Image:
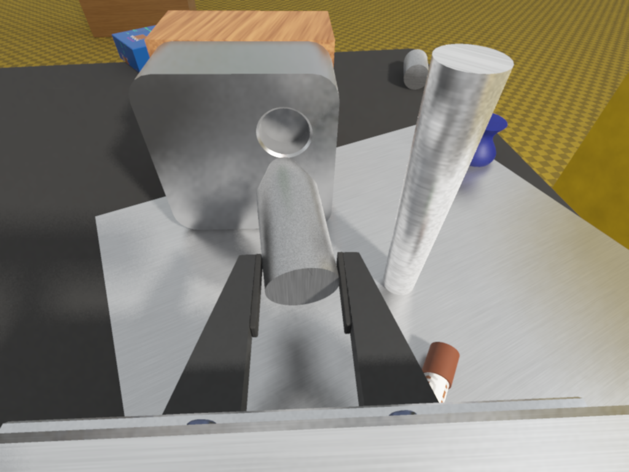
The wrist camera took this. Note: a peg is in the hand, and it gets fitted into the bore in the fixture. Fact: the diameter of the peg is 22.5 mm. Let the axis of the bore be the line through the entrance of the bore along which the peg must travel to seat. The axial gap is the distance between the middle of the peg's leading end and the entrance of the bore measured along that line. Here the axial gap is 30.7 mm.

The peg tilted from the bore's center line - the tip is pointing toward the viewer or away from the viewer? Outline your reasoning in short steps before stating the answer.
If it were straight, the peg would be seen about 36° from end-on
It's seen about 43° from end-on
Its rear end leans 43 - 36 = 7° away from the viewer, so its tip points toward the viewer
=> toward

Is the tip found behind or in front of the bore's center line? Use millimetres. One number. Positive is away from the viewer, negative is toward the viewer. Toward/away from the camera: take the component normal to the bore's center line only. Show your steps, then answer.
Tip at (283,169), bore at (284,133)
Gap along the axis ≈ 30.7 mm
Pushed straight in, it lands at (284,127)
Its miss has a component of 6.3 px toward the viewer
Scale that way ≈ 2.03 px/mm
Offset = 6.3 / 2.03 = 3.1 mm
=> -3.1

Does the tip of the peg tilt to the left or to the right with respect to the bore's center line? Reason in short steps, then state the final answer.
Tip at (283,169)
50 mm back along its center line: (302,282)
If it were straight, that would be at (280,273)
The difference has a component of 21.8 px to the right
At about 3.41 px/mm, that's 21.8 / 3.41 = 6.4 mm
Its rear end leans asin(6.4 / 50) = 7° that way, so its tip points to the left
=> left

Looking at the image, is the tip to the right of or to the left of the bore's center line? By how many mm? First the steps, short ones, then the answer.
Tip at (283,169), bore at (284,133)
Gap along the axis ≈ 30.7 mm
Pushed straight in, it lands at (284,127)
Its miss has a component of 0.4 px to the left
Scale that way ≈ 2.25 px/mm
Offset = 0.4 / 2.25 = 0.2 mm
=> 0.2 mm left
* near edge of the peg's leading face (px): (283,157)
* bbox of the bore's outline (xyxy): [258, 109, 309, 155]
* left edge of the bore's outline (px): (258,132)
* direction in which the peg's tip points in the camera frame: [-0.16, -0.80, 0.58]
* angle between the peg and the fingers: 10°
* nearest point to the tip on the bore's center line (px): (283,175)
